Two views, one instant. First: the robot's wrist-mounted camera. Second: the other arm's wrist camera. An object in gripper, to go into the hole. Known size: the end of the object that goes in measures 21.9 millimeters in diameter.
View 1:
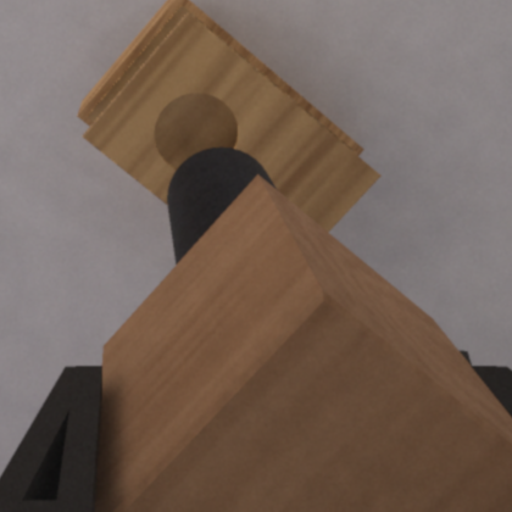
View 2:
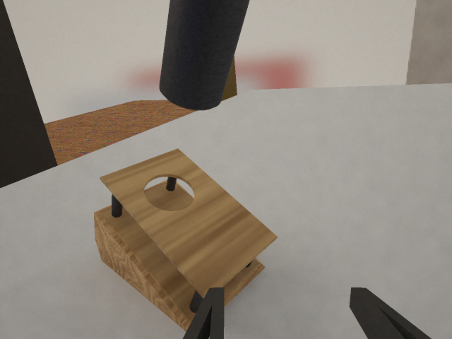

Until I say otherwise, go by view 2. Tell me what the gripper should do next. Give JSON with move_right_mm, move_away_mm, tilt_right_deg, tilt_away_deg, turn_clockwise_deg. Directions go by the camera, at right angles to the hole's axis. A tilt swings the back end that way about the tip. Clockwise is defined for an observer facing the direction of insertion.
{"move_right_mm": -0.4, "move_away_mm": 0.2, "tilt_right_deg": 0, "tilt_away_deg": 0, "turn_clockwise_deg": 0}
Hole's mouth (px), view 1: (196, 134)
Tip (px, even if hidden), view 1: (219, 196)
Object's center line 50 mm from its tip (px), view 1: (262, 318)
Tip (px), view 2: (190, 95)
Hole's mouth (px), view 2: (170, 191)
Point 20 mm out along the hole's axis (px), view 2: (176, 158)
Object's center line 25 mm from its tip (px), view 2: (205, 20)
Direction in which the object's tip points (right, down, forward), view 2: [-0.26, 0.73, 0.63]
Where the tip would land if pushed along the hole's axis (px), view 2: (171, 191)
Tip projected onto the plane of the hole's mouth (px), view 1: (198, 134)
